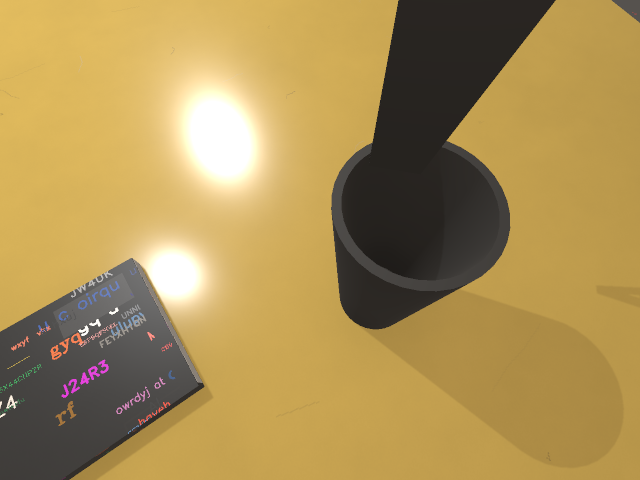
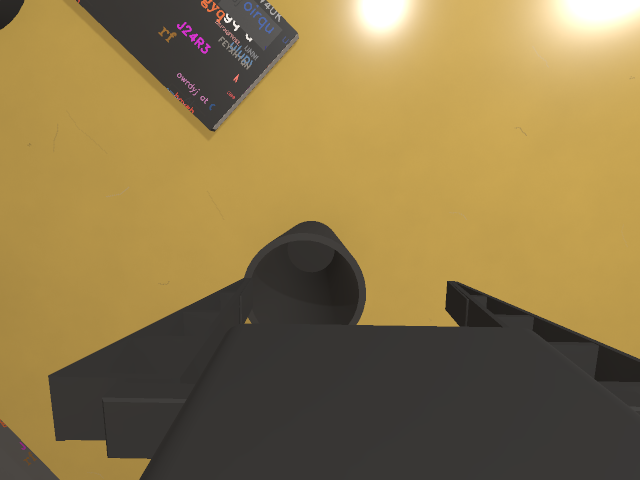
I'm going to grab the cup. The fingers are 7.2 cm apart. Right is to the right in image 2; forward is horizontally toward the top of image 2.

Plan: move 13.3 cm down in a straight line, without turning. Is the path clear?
No.
